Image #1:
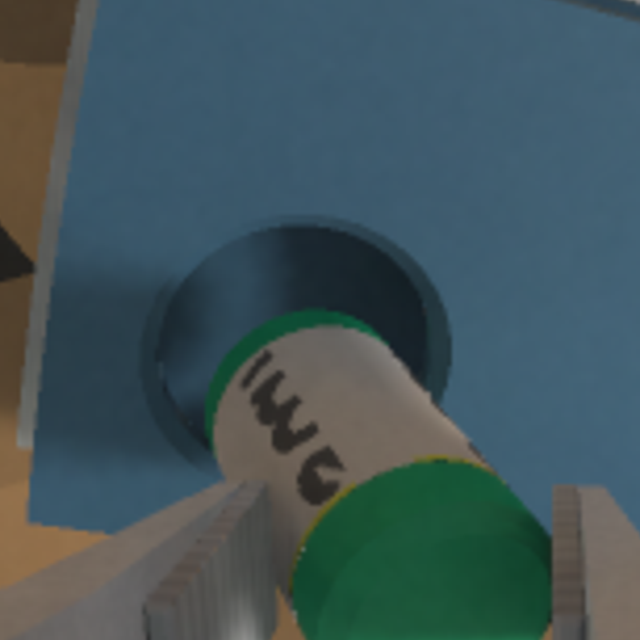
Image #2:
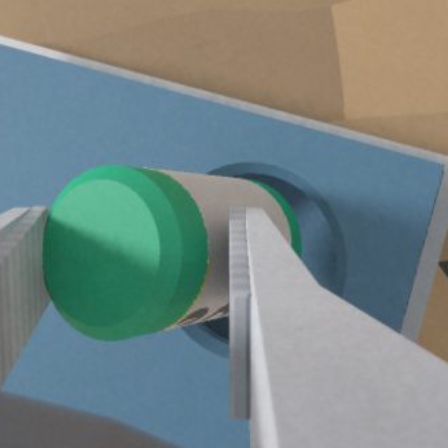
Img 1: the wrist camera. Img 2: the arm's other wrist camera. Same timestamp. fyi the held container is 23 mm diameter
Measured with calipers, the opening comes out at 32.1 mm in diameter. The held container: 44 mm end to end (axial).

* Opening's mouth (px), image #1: (297, 363)
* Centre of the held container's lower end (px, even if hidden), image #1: (298, 396)
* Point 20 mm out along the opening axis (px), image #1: (314, 457)
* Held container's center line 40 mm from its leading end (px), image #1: (434, 601)
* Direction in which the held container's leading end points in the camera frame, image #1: [-0.46, -0.39, 0.80]
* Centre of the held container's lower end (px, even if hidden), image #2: (247, 243)
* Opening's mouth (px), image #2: (248, 260)
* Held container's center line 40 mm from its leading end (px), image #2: (116, 250)
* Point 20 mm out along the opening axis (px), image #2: (217, 265)
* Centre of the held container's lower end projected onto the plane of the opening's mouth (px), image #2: (249, 243)
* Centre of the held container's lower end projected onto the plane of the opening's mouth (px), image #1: (296, 387)
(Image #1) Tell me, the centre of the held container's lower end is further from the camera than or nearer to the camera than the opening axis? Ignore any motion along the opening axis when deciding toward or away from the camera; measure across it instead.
Further
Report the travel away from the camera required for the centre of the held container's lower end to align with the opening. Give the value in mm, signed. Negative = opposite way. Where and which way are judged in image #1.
-3.0
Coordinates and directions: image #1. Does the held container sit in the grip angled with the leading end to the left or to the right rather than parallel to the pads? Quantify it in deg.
Left, 28 degrees
